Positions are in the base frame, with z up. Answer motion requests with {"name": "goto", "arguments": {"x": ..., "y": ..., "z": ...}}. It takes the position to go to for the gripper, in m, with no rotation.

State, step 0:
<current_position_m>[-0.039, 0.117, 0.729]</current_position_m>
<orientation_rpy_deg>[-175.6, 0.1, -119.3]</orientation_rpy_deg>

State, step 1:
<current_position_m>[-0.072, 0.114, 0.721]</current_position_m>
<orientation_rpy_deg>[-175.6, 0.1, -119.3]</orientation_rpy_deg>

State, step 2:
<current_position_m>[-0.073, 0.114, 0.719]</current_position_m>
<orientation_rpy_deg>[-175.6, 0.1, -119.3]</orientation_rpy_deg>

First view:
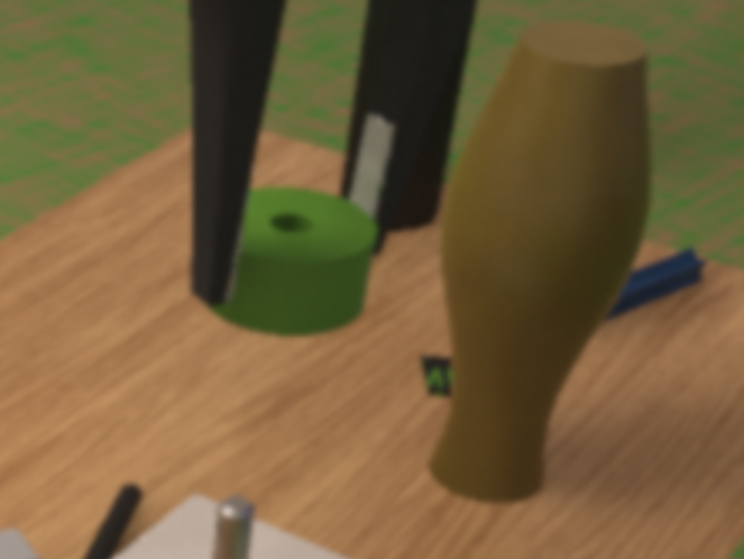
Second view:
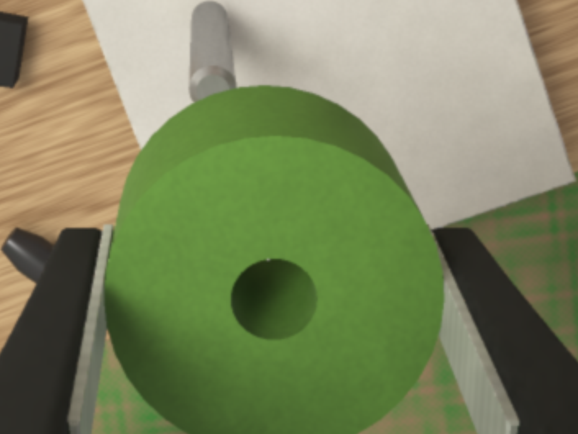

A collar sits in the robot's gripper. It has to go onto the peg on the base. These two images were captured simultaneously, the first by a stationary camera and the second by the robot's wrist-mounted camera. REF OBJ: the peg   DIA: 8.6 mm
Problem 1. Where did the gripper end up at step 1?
[-0.072, 0.114, 0.721]
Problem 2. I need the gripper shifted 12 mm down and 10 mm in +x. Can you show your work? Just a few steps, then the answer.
Now at [-0.073, 0.114, 0.719]
Move by [0.010, 0.000, -0.012]
x: -0.073 + 0.010 = -0.063
y: 0.114 + 0.000 = 0.114
z: 0.719 - 0.012 = 0.707
Answer: {"name": "goto", "arguments": {"x": -0.063, "y": 0.114, "z": 0.707}}
